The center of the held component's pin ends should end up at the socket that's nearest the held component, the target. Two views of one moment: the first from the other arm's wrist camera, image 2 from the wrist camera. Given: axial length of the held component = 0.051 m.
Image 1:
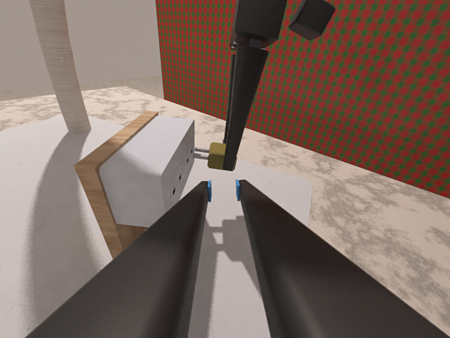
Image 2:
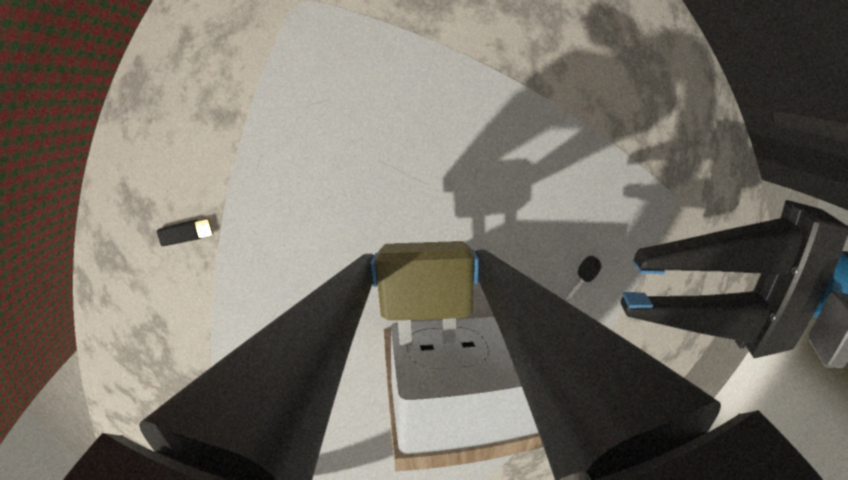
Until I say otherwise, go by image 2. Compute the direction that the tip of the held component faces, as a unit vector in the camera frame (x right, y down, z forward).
[0.03, 0.96, 0.26]
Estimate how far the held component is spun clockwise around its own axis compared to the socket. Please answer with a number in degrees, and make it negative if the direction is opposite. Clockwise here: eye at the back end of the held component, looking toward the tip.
8
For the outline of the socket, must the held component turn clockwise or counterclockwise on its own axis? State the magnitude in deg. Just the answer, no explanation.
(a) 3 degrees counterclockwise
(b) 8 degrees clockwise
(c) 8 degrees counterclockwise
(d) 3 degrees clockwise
c
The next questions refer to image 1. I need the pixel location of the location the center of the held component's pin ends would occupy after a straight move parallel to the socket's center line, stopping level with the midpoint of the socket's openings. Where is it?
(191,151)
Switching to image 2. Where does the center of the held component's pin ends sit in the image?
(427,342)
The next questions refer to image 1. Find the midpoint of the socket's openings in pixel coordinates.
(189,155)
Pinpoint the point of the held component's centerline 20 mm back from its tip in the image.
(210,154)
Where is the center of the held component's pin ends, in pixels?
(194,151)
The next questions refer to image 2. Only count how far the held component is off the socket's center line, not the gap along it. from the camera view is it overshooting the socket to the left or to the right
to the left
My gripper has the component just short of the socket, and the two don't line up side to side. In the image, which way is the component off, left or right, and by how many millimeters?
Left, 11 mm
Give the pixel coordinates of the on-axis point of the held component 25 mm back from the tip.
(426,299)
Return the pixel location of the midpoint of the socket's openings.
(447,346)
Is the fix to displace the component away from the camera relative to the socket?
Yes
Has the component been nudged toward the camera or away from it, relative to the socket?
Toward it
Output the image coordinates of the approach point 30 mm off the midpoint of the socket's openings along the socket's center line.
(453,297)
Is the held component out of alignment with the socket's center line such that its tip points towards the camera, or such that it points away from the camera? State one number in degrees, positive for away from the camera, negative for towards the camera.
-4
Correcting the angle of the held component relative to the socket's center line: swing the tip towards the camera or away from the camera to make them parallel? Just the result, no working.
away
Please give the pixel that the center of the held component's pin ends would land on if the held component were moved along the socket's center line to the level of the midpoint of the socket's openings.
(427,347)
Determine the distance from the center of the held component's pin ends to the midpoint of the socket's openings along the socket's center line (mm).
3
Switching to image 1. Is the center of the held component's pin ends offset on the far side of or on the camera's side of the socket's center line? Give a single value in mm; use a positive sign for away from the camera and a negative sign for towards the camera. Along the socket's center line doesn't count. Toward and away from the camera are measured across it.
10
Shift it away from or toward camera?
Toward
